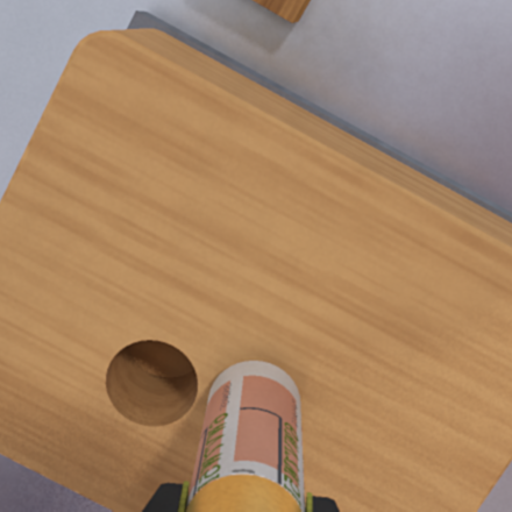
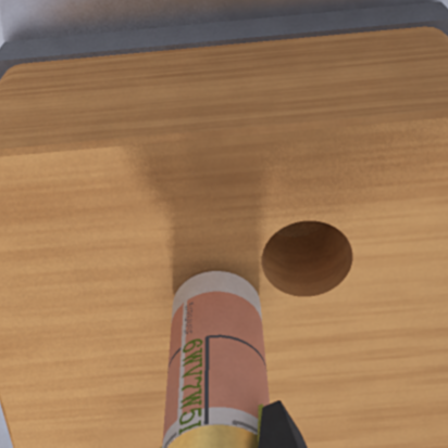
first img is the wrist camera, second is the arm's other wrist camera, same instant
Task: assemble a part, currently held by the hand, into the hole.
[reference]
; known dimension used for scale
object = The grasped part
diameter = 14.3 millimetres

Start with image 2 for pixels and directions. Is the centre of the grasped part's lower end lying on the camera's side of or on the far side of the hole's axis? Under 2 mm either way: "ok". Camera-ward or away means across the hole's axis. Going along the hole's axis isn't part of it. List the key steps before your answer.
Image 2: tip at (216, 306), hole at (307, 259)
Image 1: tip at (254, 402), hole at (151, 383)
Let g be the gap along the axis, d the offset away from image 2's camera, and s the offset to the right in image 2
s ≈ -15.3 mm
In image 2 it looks 4.7 mm out along the axis: 0.57 g + 0.82 d + 0.09 s = 4.7
In image 1 it looks -2.6 mm out along the axis: 0.45 g - 0.89 d - 0.12 s = -2.6
Solving: g = 2.0 mm, d = 6.0 mm
Answer: Far side
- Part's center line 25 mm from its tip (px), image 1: (247, 493)
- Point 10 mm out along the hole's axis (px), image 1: (140, 413)
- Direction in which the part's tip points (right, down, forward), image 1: [0.05, -0.21, 0.98]
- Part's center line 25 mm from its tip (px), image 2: (217, 421)
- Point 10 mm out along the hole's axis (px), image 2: (314, 297)
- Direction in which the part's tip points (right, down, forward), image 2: [-0.01, -0.44, 0.90]
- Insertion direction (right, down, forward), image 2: [-0.01, -0.44, 0.90]
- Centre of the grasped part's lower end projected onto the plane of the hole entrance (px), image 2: (216, 298)
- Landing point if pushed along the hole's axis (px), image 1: (255, 396)
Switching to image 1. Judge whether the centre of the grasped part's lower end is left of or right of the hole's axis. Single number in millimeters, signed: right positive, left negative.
+16.4
